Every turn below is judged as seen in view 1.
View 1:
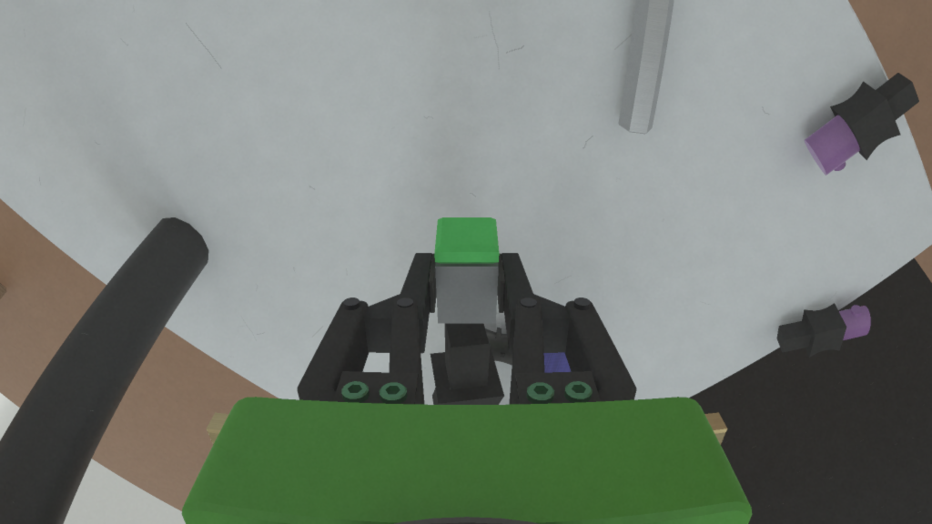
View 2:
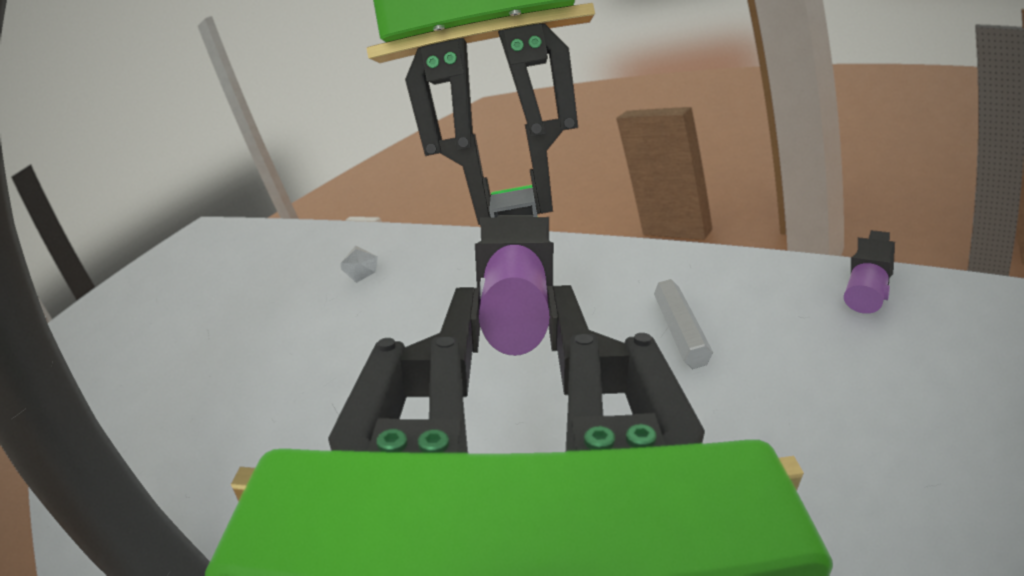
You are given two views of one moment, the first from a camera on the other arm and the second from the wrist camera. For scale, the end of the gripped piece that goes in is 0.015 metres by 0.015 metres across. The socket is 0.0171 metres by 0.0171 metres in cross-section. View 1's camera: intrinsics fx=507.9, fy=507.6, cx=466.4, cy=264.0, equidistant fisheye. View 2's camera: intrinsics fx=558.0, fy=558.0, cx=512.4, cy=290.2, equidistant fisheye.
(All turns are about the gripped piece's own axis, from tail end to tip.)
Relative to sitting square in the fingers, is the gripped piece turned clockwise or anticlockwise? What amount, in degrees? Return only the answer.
0.0°
